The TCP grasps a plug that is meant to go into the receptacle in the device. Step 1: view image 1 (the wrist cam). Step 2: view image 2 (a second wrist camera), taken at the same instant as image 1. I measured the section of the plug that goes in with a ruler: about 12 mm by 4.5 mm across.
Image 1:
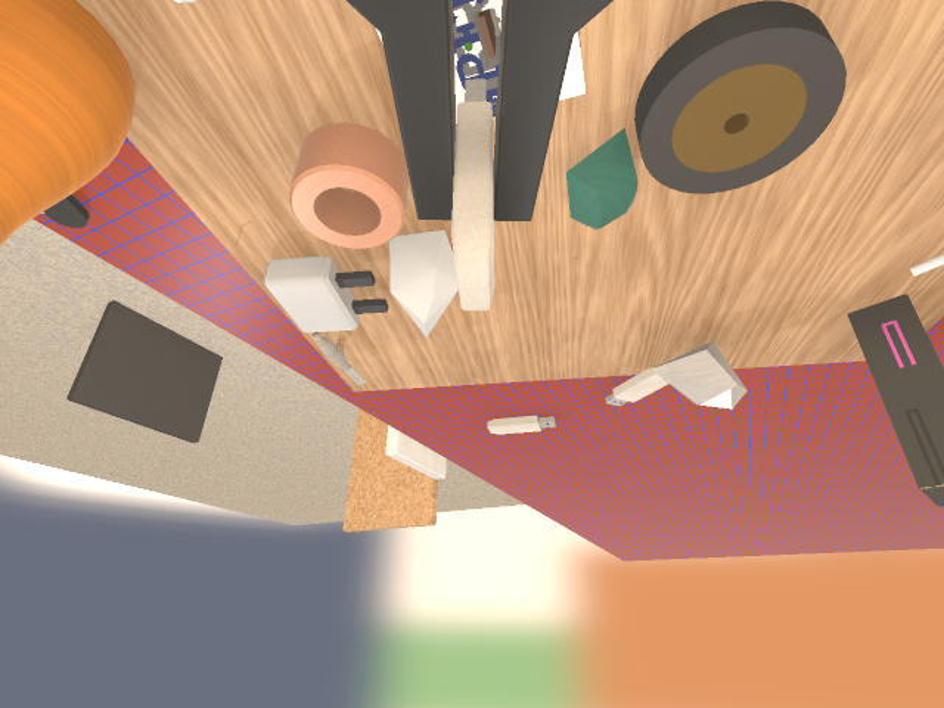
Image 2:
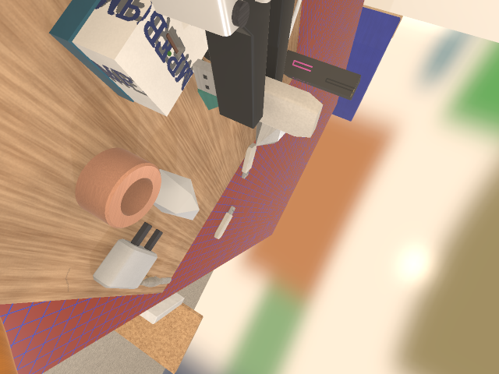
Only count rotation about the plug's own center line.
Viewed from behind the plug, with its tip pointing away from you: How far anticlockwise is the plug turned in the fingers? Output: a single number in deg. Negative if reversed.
+3

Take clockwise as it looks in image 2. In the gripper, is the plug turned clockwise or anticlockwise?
anticlockwise
